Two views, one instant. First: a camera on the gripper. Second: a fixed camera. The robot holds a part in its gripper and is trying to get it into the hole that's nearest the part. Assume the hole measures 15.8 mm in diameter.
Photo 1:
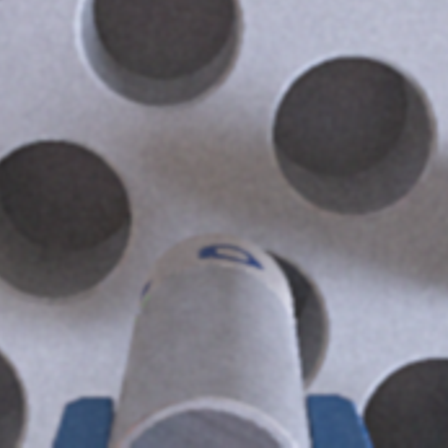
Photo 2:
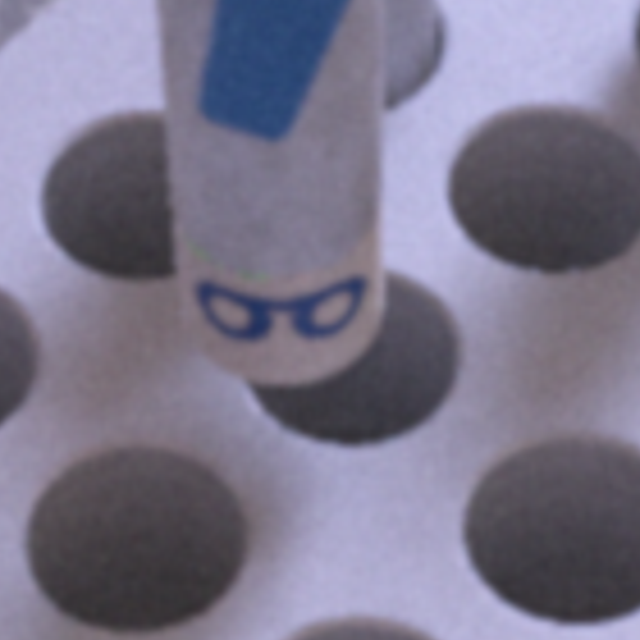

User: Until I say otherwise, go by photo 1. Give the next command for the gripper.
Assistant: Shift the part 3 mm right and 4 mm down in the image. Then guide it straight in.
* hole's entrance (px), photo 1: [244, 329]
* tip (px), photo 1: [215, 308]
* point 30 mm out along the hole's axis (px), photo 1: [254, 430]
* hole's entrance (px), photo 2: [350, 354]
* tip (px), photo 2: [282, 305]
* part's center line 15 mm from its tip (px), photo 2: [276, 172]
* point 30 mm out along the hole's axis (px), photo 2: [350, 81]
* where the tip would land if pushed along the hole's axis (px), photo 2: [283, 374]
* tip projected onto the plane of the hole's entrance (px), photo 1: [214, 286]
